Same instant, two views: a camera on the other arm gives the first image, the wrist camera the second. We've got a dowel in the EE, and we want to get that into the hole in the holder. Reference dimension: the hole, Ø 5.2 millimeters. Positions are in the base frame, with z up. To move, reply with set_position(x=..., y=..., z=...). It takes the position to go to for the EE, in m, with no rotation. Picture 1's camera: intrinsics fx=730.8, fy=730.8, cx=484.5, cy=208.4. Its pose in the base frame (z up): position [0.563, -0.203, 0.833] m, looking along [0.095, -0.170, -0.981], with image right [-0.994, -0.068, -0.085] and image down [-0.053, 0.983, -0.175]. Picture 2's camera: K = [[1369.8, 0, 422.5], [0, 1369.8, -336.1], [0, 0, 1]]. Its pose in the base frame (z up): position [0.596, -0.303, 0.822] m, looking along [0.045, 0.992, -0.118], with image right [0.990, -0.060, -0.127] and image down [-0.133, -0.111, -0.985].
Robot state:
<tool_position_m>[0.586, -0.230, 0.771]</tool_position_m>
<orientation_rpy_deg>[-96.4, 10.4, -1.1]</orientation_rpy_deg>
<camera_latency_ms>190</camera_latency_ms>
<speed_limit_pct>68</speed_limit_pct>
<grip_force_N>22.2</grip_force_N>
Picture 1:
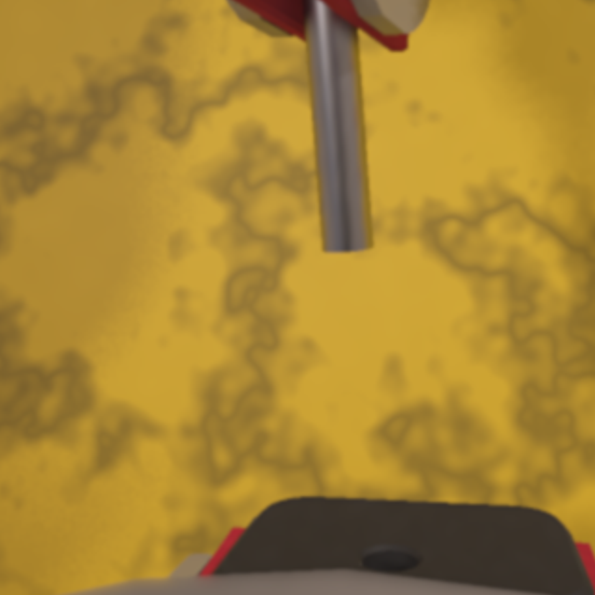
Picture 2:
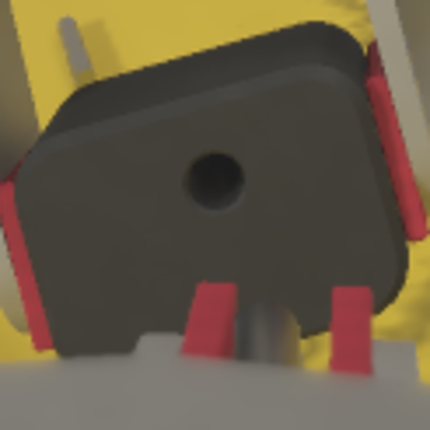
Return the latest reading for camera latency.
190 ms
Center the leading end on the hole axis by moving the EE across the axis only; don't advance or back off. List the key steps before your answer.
Now at [0.586, -0.230, 0.771]
Move by [-0.006, 0.000, 0.001]
x: 0.586 - 0.006 = 0.580
y: -0.230 + 0.000 = -0.230
z: 0.771 + 0.001 = 0.772
Answer: set_position(x=0.580, y=-0.230, z=0.772)
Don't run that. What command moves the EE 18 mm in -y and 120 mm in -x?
set_position(x=0.466, y=-0.248, z=0.771)
